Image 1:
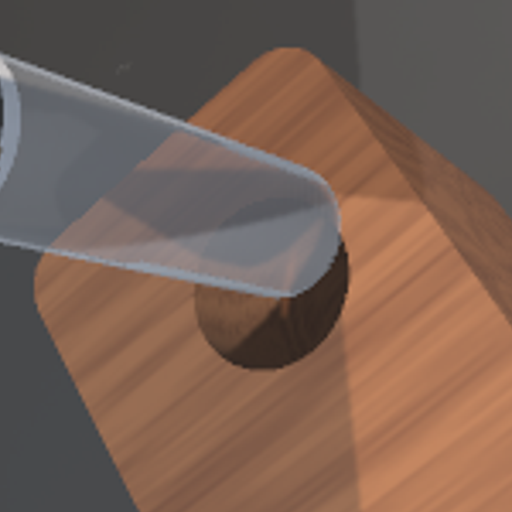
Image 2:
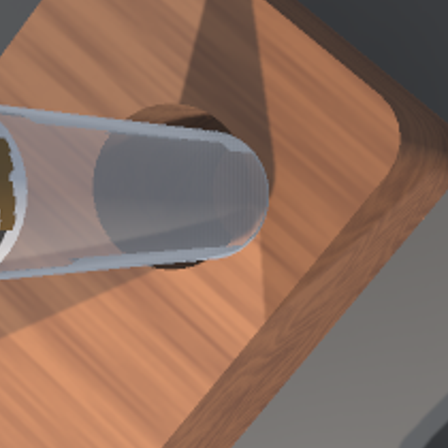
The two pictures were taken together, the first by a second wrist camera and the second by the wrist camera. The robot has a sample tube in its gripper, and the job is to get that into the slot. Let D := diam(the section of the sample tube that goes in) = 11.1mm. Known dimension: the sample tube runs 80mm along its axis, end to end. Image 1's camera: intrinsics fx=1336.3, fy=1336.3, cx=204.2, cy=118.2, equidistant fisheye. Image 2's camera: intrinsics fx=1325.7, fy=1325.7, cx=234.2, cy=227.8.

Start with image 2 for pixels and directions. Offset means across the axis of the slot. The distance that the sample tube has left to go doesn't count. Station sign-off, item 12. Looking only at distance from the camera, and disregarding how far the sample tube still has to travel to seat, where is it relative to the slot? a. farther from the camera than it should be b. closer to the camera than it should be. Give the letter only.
b
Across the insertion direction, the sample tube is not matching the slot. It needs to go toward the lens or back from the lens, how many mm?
Back from the lens, 4.4 mm.
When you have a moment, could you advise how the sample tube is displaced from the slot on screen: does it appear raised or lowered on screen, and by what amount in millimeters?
Lowered, 0.6 mm
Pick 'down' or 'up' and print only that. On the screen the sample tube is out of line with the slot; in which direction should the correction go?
up
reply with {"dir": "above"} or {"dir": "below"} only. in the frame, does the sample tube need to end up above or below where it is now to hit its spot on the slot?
{"dir": "above"}
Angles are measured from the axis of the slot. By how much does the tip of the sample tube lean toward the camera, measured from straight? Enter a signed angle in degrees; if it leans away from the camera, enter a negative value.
6°
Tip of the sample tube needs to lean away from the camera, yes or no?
Yes
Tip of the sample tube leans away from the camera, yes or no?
No
